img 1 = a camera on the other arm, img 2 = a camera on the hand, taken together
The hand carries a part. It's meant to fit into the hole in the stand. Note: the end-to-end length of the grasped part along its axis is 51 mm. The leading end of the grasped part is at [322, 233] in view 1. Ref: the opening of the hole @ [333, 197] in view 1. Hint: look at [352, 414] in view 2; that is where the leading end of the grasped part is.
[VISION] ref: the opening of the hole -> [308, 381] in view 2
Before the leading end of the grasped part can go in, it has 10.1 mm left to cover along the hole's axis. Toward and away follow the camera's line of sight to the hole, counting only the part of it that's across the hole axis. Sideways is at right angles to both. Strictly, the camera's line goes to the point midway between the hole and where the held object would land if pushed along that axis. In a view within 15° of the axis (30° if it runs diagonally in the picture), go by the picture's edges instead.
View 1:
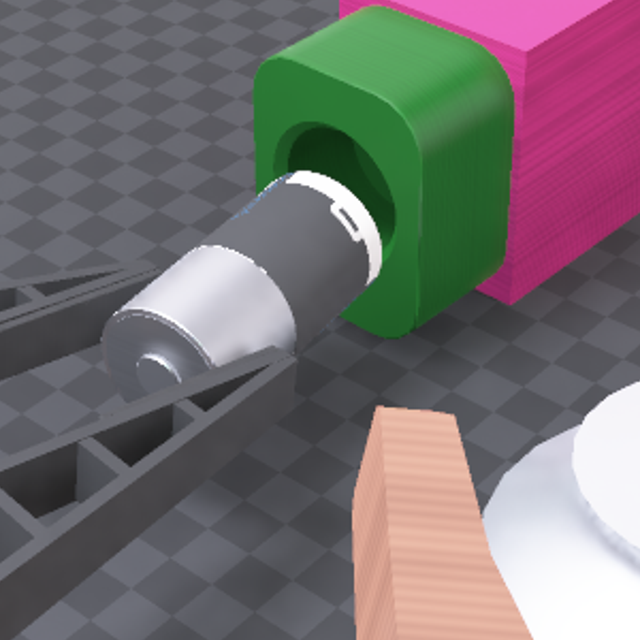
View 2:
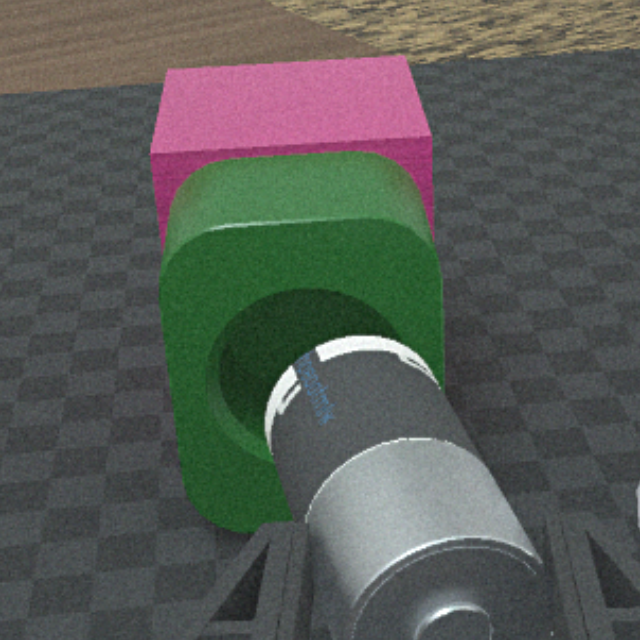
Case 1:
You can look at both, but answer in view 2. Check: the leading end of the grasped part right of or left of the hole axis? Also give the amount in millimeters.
Right, 6.1 mm
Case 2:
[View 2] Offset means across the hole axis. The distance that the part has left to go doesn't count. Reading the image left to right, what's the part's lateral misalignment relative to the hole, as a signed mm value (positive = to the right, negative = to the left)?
+6.1 mm
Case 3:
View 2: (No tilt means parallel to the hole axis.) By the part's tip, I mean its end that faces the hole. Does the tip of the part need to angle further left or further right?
Further right
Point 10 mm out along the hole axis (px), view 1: [297, 219]
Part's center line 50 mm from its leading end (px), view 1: [161, 376]
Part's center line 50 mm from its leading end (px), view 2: [451, 632]
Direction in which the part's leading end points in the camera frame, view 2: [-0.25, -0.46, 0.85]
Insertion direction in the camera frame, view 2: [-0.09, -0.48, 0.87]
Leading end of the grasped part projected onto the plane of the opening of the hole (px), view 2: [348, 380]
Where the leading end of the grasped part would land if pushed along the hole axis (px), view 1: [358, 210]
